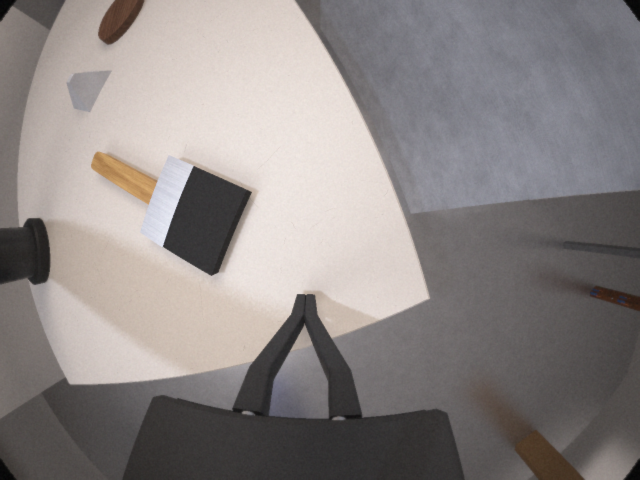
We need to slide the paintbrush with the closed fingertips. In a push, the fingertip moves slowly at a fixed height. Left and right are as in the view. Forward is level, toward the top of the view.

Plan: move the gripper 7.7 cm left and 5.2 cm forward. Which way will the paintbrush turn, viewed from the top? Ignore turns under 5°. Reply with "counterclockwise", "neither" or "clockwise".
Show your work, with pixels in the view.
The push goes from [306, 300] to [197, 223].
In the view, it goes mostly left.
The center of mass is at [163, 198].
The push's line passes through the center of mass.
Pushing left, through the center of mass, slides it with almost no turn.
Answer: neither

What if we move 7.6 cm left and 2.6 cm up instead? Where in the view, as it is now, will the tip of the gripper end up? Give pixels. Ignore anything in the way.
[184, 306]

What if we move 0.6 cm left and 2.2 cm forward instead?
[296, 267]
